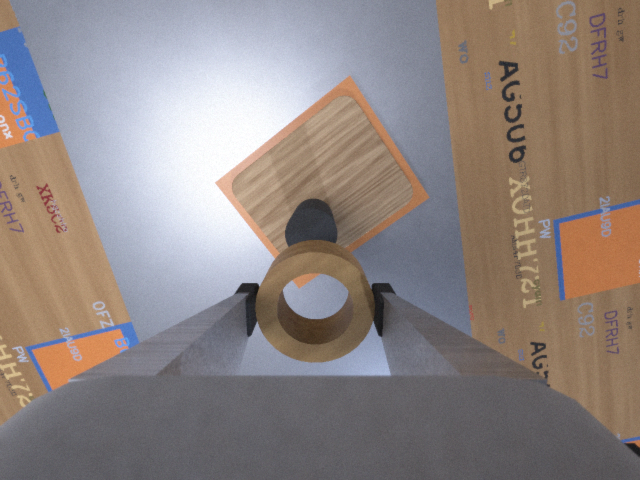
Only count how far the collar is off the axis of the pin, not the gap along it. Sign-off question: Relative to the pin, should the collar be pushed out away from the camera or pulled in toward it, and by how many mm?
In toward the camera, 17 mm
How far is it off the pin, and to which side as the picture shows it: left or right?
3 mm to the right
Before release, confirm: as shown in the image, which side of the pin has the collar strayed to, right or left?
Right
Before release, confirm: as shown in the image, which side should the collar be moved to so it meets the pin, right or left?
Left
